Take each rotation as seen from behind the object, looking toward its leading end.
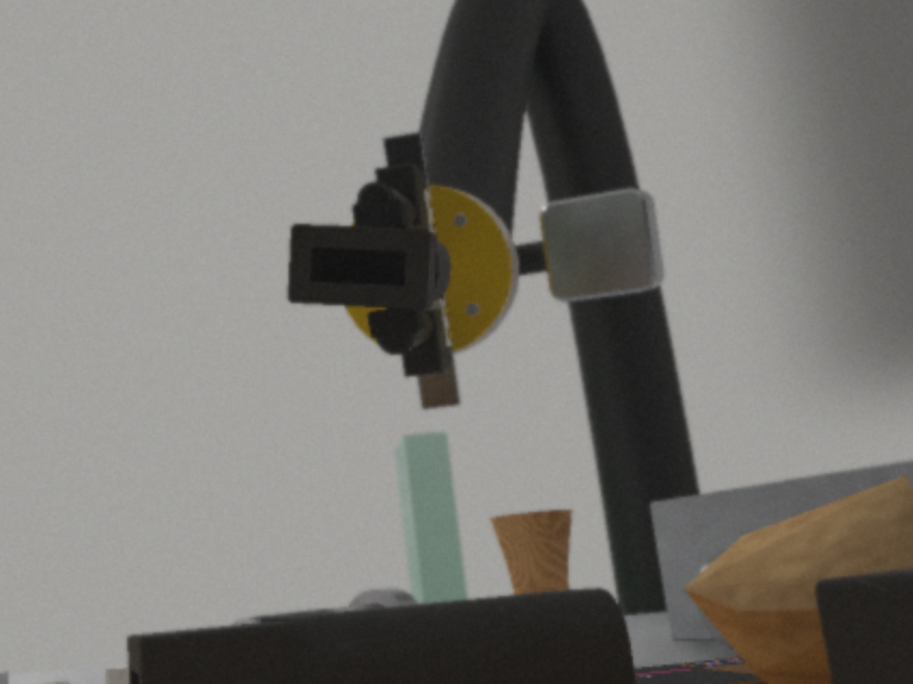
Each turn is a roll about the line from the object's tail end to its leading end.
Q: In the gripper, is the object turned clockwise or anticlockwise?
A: Anticlockwise
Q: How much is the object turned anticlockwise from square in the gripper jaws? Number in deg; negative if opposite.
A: 11
